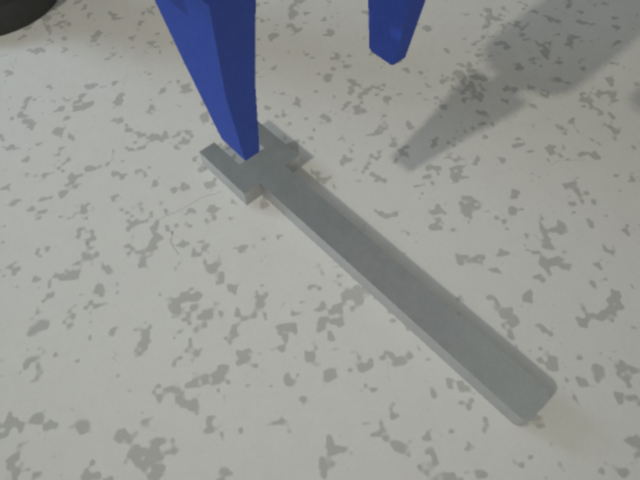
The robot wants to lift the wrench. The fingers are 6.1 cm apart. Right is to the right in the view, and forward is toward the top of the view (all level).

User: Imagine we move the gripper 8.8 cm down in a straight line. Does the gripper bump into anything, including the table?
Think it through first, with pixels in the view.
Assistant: Path of the gripper's tip: [318, 98] to [321, 236]
Height above the table: 8.1 cm to -0.7 cm
After 8.2 cm, a finger hits the table at [264, 259].
Answer: Yes
